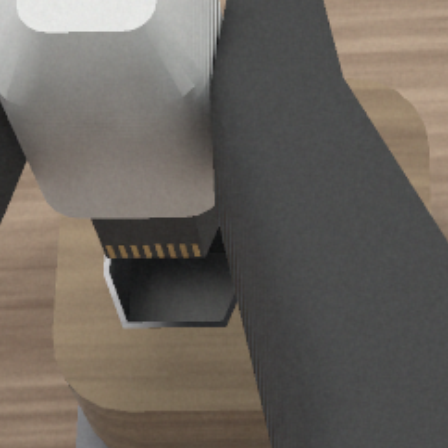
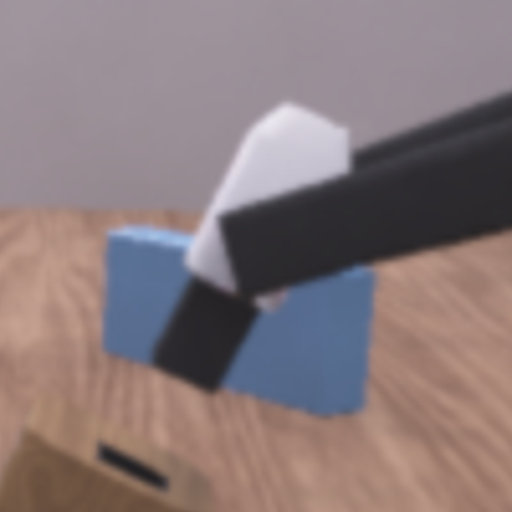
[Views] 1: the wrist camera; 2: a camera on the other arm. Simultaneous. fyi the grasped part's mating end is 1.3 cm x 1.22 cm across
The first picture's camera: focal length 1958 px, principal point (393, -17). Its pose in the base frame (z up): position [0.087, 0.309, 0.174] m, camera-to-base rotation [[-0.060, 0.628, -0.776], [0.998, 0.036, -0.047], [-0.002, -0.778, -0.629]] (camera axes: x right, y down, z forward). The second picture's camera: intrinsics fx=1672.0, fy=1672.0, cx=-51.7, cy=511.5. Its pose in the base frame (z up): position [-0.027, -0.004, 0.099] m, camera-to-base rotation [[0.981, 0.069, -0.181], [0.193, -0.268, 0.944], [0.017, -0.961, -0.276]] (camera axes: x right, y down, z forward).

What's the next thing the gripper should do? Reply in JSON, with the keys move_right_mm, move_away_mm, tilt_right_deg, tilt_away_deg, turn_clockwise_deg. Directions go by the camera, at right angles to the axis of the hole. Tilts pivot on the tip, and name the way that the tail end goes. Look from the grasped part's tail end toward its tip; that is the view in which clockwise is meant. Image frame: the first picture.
{"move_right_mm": 0.0, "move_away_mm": -0.1, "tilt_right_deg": 0, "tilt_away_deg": 0, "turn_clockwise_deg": 0}
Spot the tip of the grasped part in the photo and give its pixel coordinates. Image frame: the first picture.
(158, 196)
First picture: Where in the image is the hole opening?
(177, 259)
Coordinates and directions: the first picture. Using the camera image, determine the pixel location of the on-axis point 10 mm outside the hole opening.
(167, 227)
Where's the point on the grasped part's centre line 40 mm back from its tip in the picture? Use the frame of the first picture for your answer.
(102, 9)
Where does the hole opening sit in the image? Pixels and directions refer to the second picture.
(133, 467)
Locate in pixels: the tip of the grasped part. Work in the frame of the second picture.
(182, 375)
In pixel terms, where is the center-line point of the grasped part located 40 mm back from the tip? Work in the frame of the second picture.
(296, 160)
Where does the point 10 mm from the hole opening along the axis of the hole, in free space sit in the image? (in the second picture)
(159, 417)
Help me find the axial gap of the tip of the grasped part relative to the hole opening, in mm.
18.3 mm
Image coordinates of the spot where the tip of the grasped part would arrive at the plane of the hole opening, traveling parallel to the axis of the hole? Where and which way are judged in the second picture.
(132, 467)
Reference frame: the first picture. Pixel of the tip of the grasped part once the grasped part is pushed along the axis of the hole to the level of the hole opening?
(177, 258)
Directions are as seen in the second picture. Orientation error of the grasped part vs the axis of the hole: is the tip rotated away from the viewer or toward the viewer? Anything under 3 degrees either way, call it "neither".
neither
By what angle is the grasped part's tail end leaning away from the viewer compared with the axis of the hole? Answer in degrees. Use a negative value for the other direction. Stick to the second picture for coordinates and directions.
0
